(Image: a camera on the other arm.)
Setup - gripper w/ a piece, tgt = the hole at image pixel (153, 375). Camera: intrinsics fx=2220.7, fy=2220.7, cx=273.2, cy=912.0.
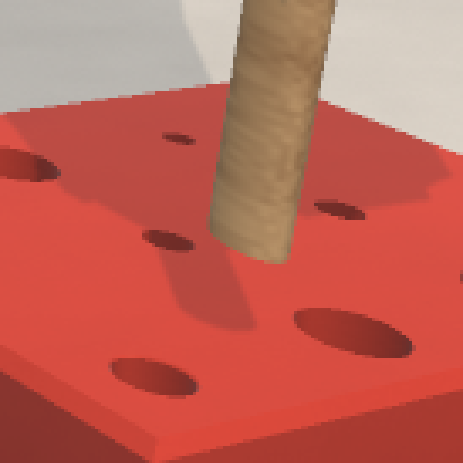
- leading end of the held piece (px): (247, 240)
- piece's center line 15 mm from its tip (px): (270, 105)
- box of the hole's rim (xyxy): [109, 355, 198, 395]
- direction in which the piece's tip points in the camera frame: [-0.17, 0.79, 0.59]
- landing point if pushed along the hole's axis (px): (242, 348)

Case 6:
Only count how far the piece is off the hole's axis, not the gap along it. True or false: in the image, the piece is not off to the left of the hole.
True

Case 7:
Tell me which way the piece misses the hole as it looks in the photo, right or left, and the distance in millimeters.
Right, 10 millimeters

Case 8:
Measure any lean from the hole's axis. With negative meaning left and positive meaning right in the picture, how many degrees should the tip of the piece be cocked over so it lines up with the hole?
7°

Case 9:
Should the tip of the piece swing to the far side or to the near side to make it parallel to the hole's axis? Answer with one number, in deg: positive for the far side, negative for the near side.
-3

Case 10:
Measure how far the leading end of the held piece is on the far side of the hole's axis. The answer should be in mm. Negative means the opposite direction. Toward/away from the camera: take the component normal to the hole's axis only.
10

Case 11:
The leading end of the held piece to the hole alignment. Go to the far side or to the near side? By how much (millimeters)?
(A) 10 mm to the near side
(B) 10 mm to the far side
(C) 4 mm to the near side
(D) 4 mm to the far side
A
